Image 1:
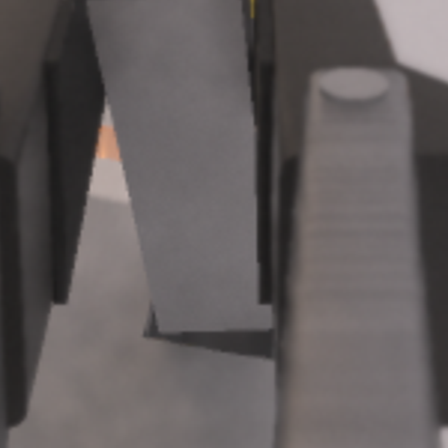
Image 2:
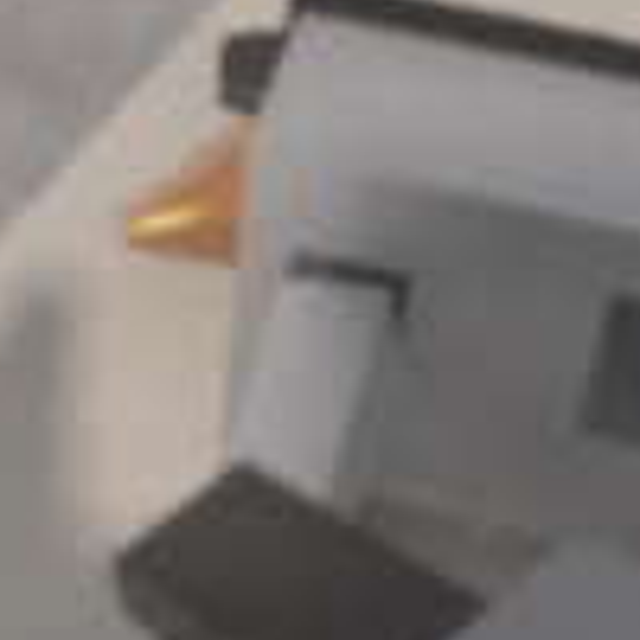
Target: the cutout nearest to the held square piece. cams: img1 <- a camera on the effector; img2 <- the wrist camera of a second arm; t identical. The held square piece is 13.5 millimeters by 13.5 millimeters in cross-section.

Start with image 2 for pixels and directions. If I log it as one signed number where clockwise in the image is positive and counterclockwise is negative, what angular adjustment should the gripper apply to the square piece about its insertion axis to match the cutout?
12°
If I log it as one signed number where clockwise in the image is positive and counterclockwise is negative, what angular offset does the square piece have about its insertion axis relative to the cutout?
-12°
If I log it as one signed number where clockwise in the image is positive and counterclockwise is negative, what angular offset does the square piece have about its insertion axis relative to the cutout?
-12°
